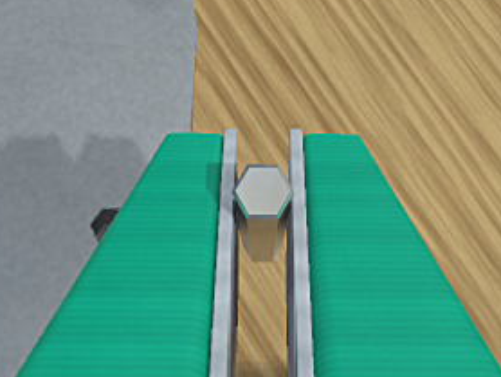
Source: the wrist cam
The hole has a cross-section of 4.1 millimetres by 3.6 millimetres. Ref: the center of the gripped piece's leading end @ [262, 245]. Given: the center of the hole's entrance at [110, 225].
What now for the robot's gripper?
Swing the gripped piece's back end 5° to the right and 13° further from the camera, pivoting on its tip. Shift the gripped piece 14.8 mm to the left and 4.9 mm further from the camera. Then push it straight in.
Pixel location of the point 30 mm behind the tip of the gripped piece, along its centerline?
[262, 195]
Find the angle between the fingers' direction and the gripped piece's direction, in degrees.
50°
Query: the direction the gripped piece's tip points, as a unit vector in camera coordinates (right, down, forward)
[0.00, 0.19, 0.98]
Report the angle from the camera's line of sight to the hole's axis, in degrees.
21°
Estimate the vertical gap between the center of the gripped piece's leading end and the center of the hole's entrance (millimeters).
8.8 mm
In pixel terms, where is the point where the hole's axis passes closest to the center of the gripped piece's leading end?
[104, 192]
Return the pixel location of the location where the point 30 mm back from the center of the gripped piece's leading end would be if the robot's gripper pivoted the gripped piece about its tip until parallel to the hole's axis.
[304, 90]
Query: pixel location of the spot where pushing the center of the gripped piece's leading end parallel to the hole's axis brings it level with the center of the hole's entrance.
[254, 273]
